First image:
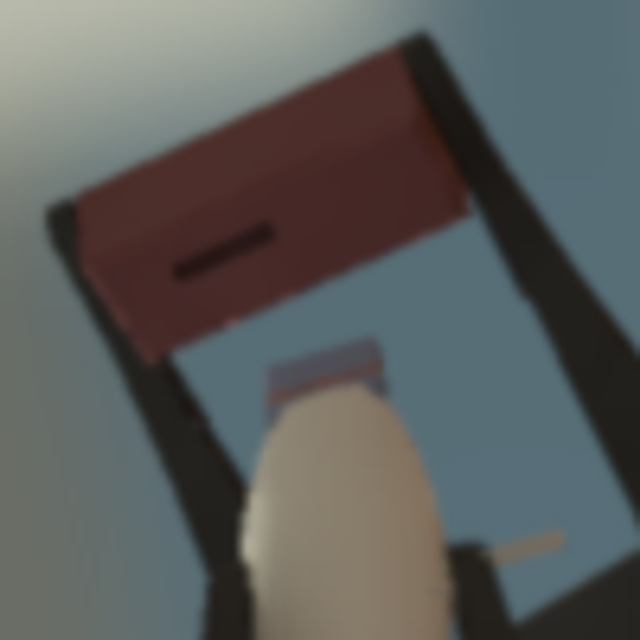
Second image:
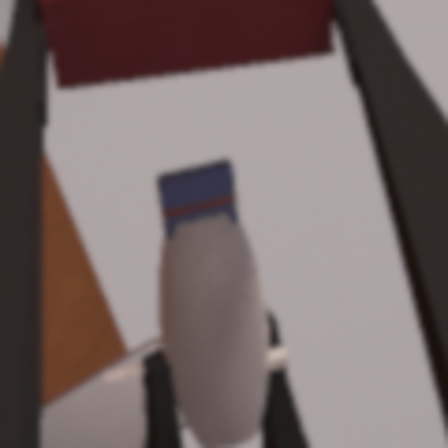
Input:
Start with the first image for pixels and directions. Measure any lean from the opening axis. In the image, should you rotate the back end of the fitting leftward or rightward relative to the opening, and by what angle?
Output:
Rightward, 1.6°
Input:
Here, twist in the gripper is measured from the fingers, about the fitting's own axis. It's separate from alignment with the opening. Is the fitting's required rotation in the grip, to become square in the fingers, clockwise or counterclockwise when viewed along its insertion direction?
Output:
Clockwise
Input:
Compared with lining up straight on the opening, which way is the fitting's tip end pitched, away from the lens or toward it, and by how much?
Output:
Away from the lens, 4.8°
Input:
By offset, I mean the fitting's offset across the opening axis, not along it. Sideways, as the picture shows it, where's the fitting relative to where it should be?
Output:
Too far right
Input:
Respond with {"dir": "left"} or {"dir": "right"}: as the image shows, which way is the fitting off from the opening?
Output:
{"dir": "right"}
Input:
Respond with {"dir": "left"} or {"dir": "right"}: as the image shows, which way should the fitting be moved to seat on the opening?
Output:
{"dir": "left"}
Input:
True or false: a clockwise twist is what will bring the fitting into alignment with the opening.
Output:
False
